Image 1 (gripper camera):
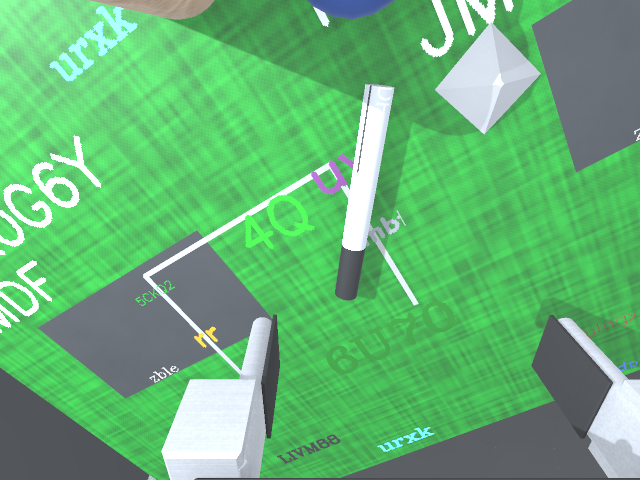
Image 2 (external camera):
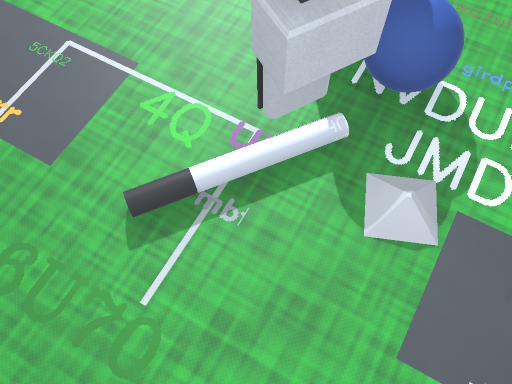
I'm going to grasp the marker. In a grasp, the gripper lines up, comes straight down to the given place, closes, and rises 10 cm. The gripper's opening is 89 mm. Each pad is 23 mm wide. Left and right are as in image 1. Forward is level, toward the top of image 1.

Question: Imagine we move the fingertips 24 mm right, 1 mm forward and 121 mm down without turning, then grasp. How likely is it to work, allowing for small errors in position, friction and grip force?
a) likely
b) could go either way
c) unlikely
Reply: b

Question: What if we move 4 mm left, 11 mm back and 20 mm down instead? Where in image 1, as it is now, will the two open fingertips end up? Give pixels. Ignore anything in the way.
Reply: (274, 326) and (495, 326)

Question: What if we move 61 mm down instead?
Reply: (291, 253) and (472, 253)
